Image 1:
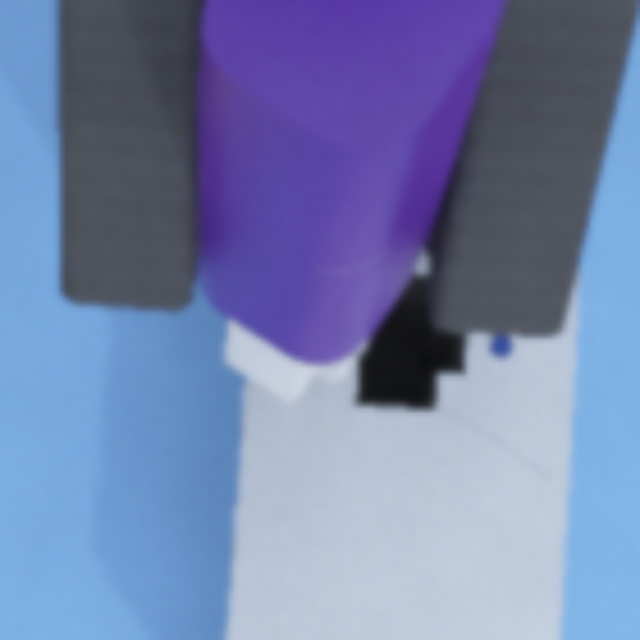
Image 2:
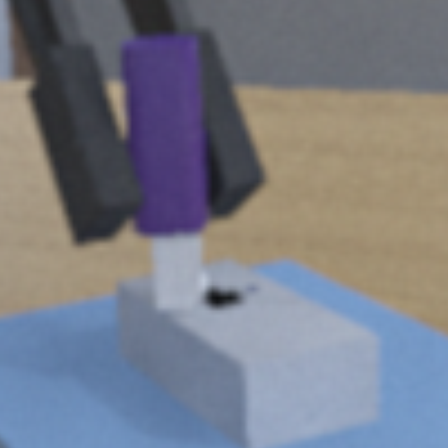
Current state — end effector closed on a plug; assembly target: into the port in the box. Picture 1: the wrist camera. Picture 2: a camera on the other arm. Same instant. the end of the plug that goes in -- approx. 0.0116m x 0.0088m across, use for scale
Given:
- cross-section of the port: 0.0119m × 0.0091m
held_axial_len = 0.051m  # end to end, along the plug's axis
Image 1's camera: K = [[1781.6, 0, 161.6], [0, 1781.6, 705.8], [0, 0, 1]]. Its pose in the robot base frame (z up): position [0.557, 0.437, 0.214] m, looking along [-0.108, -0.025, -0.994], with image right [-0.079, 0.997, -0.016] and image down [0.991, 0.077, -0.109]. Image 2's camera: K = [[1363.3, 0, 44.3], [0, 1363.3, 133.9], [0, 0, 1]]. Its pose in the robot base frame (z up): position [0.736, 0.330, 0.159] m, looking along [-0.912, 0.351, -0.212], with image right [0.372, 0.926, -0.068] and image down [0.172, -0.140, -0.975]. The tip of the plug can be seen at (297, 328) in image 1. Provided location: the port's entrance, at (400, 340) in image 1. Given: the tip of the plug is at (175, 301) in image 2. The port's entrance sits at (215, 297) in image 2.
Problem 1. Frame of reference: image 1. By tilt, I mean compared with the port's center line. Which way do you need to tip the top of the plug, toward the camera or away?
toward
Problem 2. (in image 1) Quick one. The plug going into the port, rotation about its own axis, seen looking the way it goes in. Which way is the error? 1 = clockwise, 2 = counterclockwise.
1
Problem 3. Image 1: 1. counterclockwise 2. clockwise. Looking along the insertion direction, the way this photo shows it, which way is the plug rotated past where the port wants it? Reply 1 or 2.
2
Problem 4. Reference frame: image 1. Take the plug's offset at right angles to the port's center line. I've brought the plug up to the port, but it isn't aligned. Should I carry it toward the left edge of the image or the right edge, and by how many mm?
The right edge, 9 mm
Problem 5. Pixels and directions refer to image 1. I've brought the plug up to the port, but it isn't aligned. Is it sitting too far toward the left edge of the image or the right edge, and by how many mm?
The left edge, 9 mm
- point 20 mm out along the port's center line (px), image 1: (432, 254)
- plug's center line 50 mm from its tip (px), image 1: (352, 13)
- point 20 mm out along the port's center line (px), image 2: (210, 200)
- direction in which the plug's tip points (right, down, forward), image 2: [0.08, 0.98, 0.18]
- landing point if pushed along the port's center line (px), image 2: (175, 305)
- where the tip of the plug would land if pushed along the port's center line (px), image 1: (296, 332)
